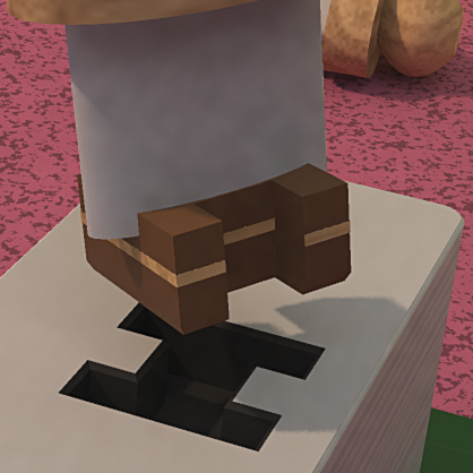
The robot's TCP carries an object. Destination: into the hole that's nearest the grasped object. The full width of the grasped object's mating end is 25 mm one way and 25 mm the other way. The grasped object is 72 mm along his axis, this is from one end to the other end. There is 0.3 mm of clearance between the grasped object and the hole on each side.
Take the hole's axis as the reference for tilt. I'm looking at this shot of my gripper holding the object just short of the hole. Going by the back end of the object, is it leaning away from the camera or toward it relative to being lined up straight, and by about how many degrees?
Away from the camera, 4°

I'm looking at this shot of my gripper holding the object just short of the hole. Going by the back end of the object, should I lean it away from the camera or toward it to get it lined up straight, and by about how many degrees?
Toward the camera, 4°

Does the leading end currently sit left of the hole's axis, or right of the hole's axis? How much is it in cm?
Right, 0.14 cm

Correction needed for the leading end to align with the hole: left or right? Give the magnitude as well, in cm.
Left, 0.14 cm

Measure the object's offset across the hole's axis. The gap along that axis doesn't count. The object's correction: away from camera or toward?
Toward the camera.

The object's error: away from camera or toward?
Away from the camera.

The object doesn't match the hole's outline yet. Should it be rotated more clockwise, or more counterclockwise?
It should be rotated more counterclockwise.

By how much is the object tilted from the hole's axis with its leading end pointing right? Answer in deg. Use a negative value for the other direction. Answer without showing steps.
+9

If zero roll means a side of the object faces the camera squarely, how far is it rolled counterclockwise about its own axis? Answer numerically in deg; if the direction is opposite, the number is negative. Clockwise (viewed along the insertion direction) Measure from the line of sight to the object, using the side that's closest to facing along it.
+29
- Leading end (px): (217, 274)
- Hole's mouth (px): (196, 369)
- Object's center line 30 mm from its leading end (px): (200, 52)
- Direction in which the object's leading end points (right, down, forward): [0.06, 0.90, 0.43]
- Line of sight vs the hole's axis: 57°
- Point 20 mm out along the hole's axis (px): (209, 235)
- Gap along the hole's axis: 1.24 cm
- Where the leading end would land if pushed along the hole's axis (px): (208, 355)
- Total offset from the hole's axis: 0.40 cm
